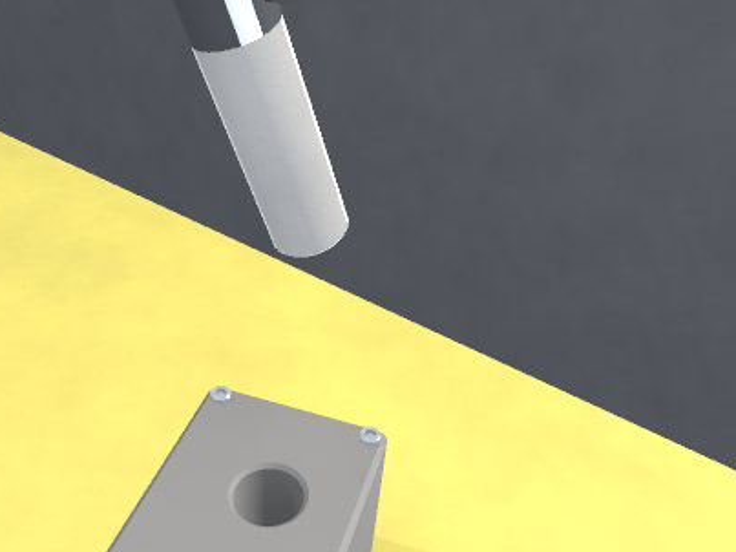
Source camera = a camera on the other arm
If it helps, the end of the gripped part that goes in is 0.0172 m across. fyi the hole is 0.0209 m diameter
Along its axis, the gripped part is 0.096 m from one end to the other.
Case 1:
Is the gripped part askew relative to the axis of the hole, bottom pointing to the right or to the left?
right

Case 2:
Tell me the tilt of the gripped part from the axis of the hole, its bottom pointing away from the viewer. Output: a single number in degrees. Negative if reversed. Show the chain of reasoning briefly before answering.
If it were straight, the gripped part would be seen about 56° from end-on
It's seen about 54° from end-on
Its back end leans 56 - 54 = 2° toward the viewer, so its bottom points away from the viewer
So: 2

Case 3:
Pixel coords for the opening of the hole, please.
[268, 493]

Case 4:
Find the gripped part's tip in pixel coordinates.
[311, 233]

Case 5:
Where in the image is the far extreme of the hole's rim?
[269, 465]

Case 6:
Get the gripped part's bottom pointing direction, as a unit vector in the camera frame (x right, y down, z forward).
[0.24, 0.67, 0.70]

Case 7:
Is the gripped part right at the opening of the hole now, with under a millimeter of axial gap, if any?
no

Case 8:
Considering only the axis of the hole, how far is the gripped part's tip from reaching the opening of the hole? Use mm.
90.6 mm

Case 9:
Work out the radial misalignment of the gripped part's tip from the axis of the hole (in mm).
9.9 mm
